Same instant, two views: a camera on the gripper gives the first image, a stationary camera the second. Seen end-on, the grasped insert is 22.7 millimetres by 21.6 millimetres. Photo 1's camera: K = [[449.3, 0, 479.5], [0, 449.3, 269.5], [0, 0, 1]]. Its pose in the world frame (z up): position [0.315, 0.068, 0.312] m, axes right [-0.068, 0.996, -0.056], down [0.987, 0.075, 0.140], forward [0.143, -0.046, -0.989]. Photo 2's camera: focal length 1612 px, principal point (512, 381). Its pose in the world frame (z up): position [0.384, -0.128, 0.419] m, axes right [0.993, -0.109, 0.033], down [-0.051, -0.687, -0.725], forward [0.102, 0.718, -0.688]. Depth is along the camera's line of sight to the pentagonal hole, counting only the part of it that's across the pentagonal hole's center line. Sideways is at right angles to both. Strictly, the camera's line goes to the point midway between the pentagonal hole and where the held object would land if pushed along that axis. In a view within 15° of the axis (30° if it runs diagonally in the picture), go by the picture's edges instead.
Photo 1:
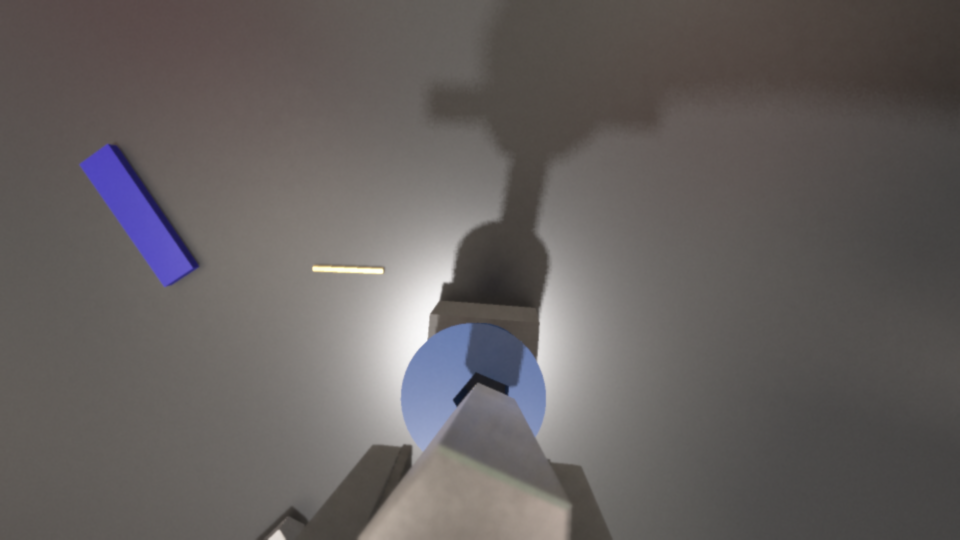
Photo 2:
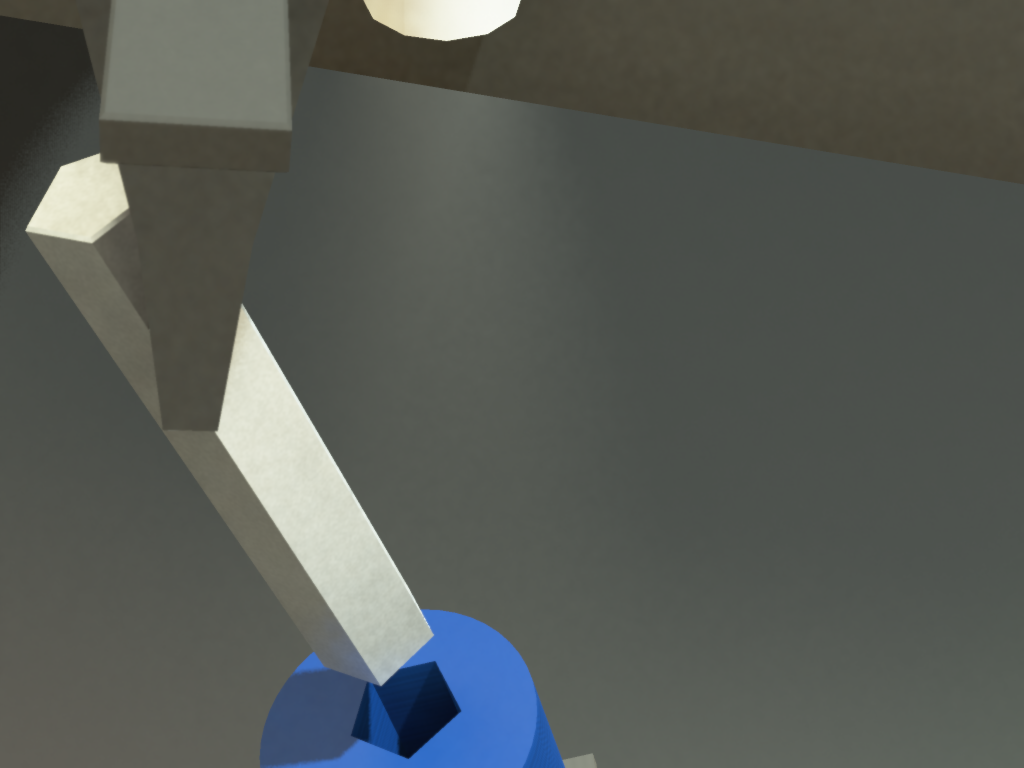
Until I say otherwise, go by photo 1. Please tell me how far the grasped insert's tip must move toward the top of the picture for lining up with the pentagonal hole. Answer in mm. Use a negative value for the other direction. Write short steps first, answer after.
Tip at (485, 417), pentagonal hole at (482, 402)
Gap along the axis ≈ 22.2 mm
Pushed straight in, it lands at (486, 405)
Its miss has a component of 2.7 px toward the bottom of the picture
Scale that way ≈ 2.59 px/mm
Offset = 2.7 / 2.59 = 1.0 mm
Final answer: 1.0

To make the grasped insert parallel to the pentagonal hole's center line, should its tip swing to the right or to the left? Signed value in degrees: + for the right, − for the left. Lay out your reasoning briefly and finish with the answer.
Tip at (485, 417)
50 mm back along its center line: (482, 443)
If it were straight, that would be at (480, 461)
The difference has a component of 1.7 px to the right
At about 4.2 px/mm, that's 1.7 / 4.2 = 0.4 mm
Its tail end leans asin(0.4 / 50) = 0° that way
Final answer: 0

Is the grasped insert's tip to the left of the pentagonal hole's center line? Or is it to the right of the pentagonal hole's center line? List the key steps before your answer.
Tip at (485, 417), pentagonal hole at (482, 402)
Gap along the axis ≈ 22.2 mm
Pushed straight in, it lands at (486, 405)
Its miss has a component of 4.0 px to the right
Scale that way ≈ 2.52 px/mm
Offset = 4.0 / 2.52 = 1.6 mm
Final answer: right

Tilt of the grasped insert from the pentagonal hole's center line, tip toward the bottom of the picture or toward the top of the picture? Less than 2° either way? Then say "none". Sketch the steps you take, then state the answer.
Tip at (485, 417)
50 mm back along its center line: (482, 443)
If it were straight, that would be at (480, 461)
The difference has a component of 17.7 px toward the top of the picture
At about 4.37 px/mm, that's 17.7 / 4.37 = 4.1 mm
Its tail end leans asin(4.1 / 50) = 5° that way, so its tip points toward the bottom of the picture
Final answer: down
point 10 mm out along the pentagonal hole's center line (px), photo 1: (482, 407)
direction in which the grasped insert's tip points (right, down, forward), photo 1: [0.03, 0.19, 0.98]
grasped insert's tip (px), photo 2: (378, 637)
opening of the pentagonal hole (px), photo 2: (404, 707)
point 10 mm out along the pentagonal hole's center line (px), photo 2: (391, 680)
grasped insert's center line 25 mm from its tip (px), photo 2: (331, 561)
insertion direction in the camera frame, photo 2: [0.22, 0.69, 0.69]
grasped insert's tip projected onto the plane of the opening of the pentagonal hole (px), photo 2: (408, 700)

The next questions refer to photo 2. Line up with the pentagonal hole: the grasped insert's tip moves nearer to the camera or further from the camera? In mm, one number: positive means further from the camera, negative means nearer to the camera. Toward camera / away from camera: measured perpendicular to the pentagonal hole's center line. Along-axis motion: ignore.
-1.3

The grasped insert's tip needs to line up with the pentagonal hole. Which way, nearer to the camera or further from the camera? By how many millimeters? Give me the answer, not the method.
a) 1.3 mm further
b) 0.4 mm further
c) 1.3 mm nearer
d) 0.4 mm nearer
c
